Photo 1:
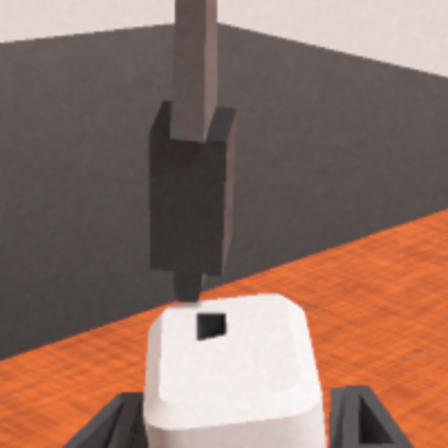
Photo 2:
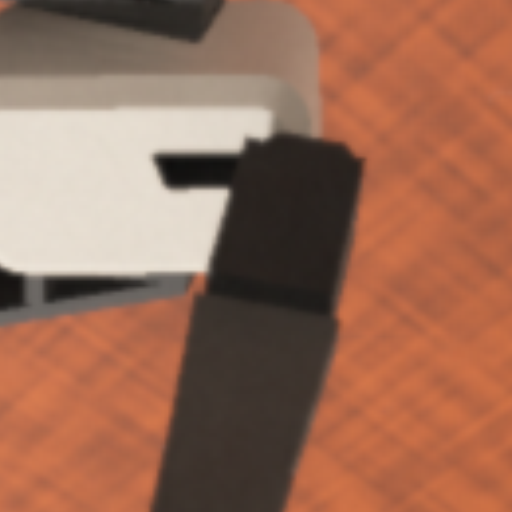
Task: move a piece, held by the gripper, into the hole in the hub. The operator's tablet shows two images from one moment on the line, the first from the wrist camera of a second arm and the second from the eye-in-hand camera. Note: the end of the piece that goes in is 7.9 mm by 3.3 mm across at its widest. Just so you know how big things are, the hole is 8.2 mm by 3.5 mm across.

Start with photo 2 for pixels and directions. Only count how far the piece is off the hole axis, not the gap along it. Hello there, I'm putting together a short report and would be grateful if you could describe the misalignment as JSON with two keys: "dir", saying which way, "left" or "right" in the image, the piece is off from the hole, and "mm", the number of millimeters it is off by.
{"dir": "right", "mm": 8.8}
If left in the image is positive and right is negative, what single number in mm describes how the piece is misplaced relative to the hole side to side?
-8.8 mm
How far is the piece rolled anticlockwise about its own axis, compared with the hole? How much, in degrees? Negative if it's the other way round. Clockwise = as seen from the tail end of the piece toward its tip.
-8
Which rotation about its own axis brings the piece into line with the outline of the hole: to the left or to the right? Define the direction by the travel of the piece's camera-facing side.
Left
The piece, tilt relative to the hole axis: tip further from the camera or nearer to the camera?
Nearer
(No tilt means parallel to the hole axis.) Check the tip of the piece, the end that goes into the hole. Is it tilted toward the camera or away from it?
Toward the camera
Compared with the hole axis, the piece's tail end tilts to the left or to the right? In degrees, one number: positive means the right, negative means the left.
-6
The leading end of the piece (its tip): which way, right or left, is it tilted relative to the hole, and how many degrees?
Right, 6°
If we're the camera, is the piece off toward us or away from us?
toward us
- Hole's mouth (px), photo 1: (211, 324)
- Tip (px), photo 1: (190, 291)
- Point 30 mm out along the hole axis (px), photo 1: (171, 50)
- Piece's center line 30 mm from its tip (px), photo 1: (195, 38)
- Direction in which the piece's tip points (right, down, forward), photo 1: [-0.11, 0.78, 0.62]
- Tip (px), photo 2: (311, 148)
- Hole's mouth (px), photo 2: (201, 170)
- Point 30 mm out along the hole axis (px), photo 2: (168, 375)
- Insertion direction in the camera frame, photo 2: [0.03, -0.69, 0.72]
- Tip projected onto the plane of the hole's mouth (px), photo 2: (311, 145)
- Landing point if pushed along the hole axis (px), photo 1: (191, 295)
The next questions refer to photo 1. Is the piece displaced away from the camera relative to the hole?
Yes
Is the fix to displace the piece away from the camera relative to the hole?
No
